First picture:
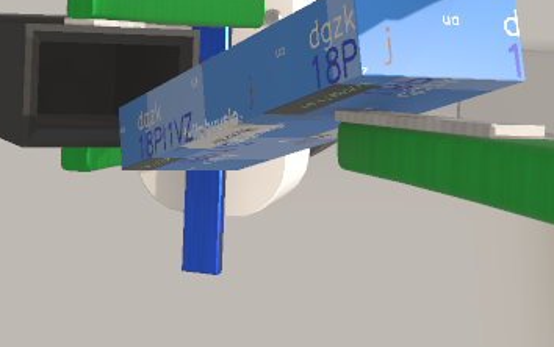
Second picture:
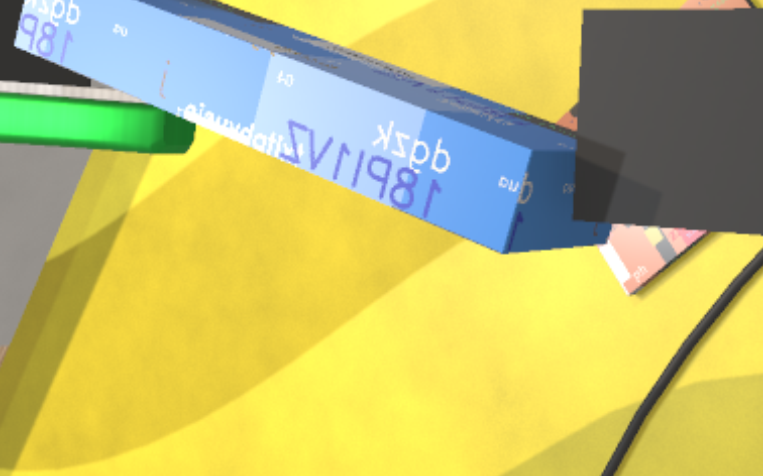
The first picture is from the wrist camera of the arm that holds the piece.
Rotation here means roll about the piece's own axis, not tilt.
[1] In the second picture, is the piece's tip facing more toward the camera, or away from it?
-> toward
